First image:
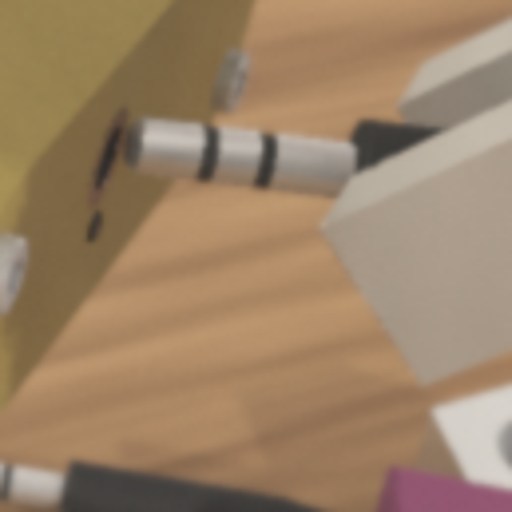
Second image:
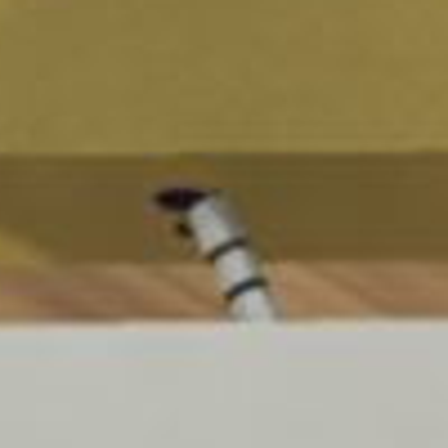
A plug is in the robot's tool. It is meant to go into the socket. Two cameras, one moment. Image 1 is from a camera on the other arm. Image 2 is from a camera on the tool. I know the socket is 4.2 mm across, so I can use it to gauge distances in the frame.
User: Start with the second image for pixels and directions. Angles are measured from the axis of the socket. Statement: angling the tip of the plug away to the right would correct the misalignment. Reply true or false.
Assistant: true
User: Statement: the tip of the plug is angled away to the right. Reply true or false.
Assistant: false
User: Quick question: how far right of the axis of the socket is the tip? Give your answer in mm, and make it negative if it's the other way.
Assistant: 2.0
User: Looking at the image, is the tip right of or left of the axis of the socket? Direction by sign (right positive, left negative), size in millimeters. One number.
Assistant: 2.0
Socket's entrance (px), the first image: (107,157)
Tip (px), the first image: (128,143)
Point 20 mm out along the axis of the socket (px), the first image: (434,253)
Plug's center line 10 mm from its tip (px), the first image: (290,164)
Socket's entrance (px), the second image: (181,199)
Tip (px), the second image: (206,205)
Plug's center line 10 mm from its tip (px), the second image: (256,315)
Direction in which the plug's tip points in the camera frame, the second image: [-0.41, -0.81, 0.42]
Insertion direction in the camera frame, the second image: [-0.02, -0.87, 0.49]
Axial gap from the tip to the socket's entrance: 0.6 mm
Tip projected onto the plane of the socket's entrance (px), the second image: (207,197)
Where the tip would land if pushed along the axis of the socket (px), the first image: (118,140)
